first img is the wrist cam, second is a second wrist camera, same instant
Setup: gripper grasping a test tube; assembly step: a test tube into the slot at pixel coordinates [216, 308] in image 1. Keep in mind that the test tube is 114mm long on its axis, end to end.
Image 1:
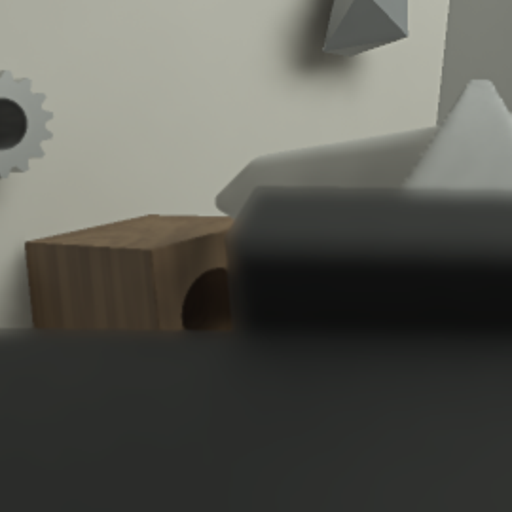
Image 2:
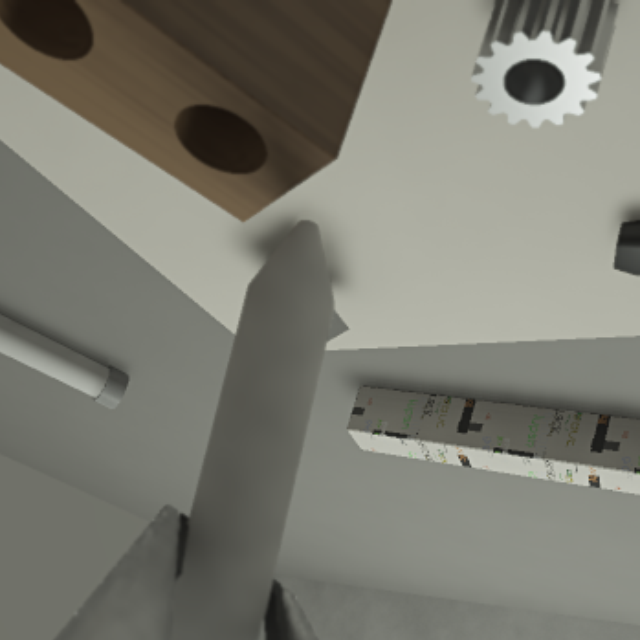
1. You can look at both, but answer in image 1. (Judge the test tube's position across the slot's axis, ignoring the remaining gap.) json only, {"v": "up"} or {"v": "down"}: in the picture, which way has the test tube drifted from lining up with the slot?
{"v": "up"}
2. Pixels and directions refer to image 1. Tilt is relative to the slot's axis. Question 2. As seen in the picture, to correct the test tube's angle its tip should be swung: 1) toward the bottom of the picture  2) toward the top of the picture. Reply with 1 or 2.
2
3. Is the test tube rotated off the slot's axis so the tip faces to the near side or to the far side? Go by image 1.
Far side
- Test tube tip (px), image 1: (223, 201)
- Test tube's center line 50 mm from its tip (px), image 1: (374, 182)
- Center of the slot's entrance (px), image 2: (220, 141)
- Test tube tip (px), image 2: (308, 226)
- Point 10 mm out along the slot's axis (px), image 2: (204, 182)
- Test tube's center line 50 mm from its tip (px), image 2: (256, 439)
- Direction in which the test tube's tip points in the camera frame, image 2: [0.23, -0.95, 0.20]
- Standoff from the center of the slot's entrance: 3 mm
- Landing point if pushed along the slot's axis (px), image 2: (312, 214)
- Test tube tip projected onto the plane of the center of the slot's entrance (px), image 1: (214, 201)
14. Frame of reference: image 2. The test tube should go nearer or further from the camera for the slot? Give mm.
Nearer, 12 mm.
